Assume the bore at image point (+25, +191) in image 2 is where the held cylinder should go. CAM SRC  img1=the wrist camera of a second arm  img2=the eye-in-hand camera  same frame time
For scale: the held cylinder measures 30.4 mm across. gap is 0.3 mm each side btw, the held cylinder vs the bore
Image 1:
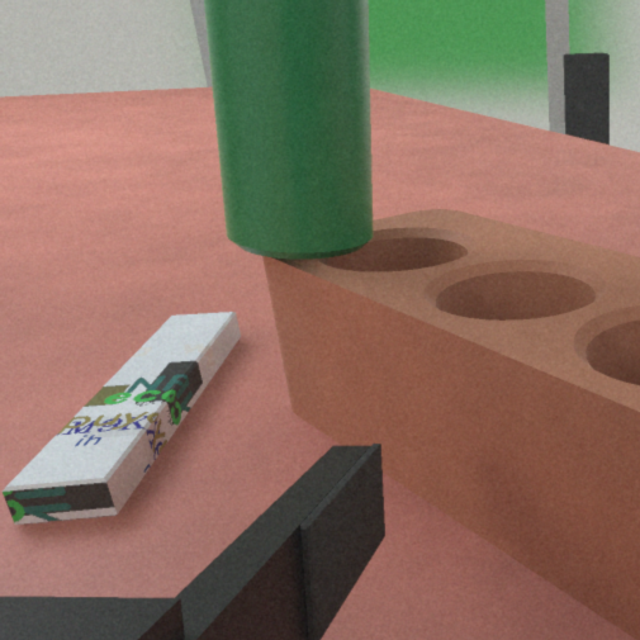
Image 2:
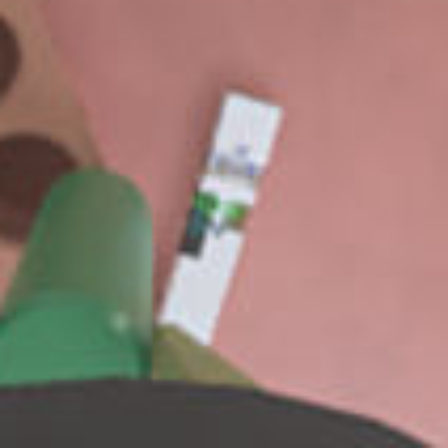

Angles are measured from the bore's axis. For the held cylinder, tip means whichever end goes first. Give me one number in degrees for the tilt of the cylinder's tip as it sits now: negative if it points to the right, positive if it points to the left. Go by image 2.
-6°
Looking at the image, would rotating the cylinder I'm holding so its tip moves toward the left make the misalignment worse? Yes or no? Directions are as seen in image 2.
No
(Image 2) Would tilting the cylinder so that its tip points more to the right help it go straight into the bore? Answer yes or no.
no
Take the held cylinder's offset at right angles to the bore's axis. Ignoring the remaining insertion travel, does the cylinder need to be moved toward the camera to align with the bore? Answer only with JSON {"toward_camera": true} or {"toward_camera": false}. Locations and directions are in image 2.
{"toward_camera": true}
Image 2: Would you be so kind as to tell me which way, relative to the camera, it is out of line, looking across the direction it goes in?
Away from the camera
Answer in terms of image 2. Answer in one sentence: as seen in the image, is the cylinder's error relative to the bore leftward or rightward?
Its error is rightward.
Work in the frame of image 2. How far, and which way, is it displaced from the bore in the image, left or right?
19.2 mm right
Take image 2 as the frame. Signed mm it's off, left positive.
-19.2 mm
